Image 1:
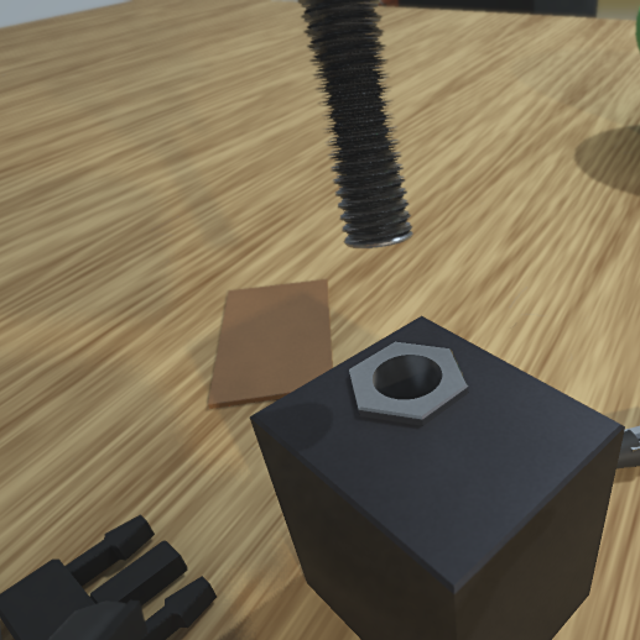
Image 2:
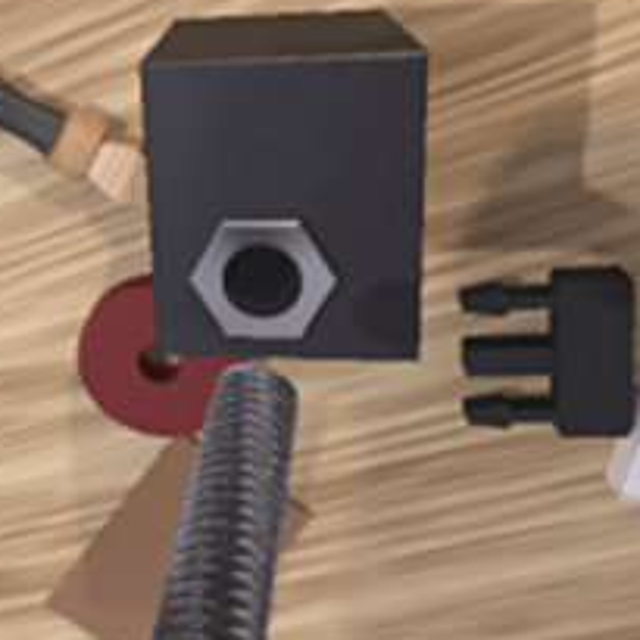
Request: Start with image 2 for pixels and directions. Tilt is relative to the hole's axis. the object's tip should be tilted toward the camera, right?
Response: no

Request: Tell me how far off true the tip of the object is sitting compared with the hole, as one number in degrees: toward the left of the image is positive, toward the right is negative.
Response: -7°

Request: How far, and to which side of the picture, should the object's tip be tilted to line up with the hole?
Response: 7° to the left

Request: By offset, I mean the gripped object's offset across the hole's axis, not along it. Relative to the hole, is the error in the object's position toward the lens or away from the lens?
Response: Away from the lens

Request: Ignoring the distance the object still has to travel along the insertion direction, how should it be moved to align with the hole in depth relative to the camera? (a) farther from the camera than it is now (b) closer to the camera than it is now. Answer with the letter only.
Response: b

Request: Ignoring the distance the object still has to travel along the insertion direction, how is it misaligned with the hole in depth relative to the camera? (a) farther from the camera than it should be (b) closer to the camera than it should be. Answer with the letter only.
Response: a
